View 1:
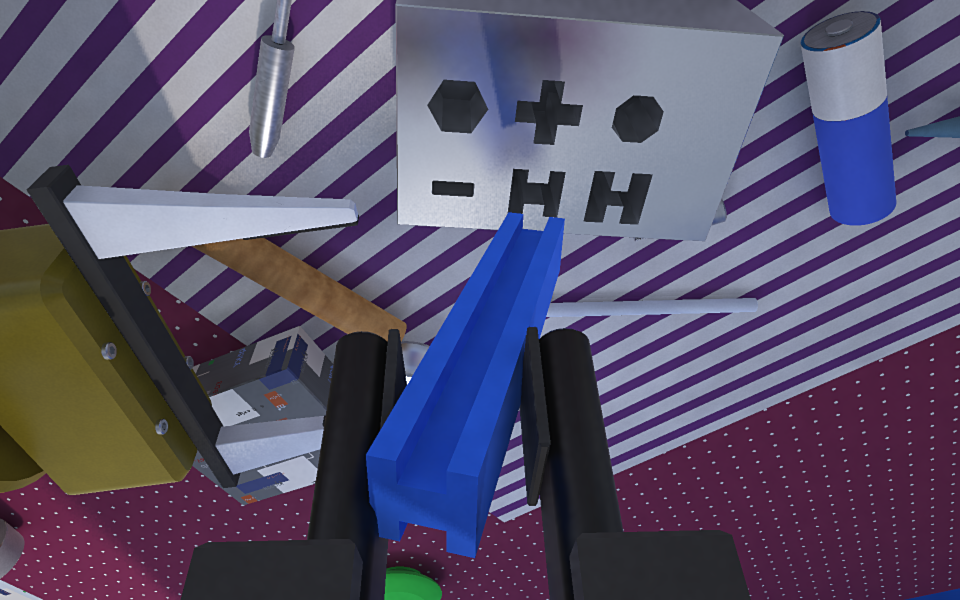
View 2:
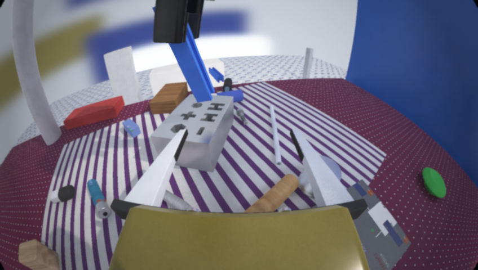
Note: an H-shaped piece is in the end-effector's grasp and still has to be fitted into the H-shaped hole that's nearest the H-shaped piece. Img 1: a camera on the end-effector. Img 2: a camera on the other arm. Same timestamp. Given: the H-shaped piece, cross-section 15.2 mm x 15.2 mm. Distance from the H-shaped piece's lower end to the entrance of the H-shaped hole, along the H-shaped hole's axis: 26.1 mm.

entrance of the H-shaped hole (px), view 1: (535, 193)
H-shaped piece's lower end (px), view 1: (534, 241)
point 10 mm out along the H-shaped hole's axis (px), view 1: (539, 210)
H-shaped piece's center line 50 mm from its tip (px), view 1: (495, 333)
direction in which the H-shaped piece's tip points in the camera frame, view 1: [0.23, -0.46, 0.86]
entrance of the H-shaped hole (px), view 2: (209, 117)
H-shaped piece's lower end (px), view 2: (206, 96)
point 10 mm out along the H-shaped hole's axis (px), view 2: (208, 109)
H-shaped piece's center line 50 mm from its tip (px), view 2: (186, 52)
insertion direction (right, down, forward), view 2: [0.00, 0.79, 0.61]
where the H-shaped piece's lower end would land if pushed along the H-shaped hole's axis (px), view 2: (208, 118)
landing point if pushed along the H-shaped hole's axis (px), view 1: (526, 193)
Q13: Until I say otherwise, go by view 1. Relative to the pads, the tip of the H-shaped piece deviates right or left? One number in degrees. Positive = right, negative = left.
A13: 15
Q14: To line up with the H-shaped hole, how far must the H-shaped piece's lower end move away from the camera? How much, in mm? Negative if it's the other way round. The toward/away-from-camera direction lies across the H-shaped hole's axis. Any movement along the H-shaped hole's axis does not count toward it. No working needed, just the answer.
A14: 0.6
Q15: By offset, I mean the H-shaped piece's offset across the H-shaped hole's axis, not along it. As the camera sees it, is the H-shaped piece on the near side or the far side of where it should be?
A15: the near side
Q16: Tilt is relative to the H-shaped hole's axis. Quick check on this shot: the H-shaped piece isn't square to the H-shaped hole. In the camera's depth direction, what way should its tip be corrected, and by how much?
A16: Toward the camera, 15°
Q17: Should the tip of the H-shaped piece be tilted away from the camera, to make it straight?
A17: No
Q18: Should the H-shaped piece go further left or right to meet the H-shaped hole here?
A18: right
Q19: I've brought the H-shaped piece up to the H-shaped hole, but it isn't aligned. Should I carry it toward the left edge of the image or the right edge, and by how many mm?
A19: The right edge, 2.9 mm
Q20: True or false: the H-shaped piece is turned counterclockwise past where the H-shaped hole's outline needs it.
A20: True
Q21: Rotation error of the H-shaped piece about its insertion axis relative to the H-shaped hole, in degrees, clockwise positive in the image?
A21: -4
